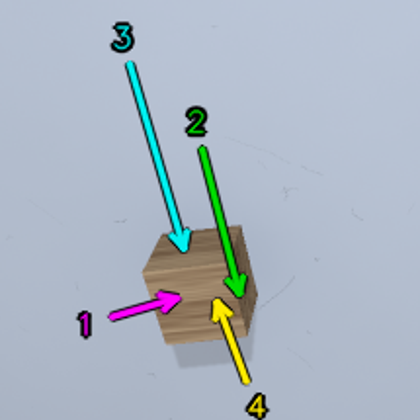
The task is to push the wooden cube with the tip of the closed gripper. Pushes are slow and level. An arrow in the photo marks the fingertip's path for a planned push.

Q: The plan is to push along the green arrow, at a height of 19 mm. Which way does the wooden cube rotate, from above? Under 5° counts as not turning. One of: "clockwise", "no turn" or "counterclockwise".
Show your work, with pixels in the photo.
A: The push goes from [202, 149] to [239, 293].
In the photo, it goes mostly down.
The center of mass is at [203, 284]. Projected to the push's height, it's at [199, 297].
The push's line passes right of the center of mass.
Pushing down, right of the center of mass, turns it clockwise.
Answer: clockwise
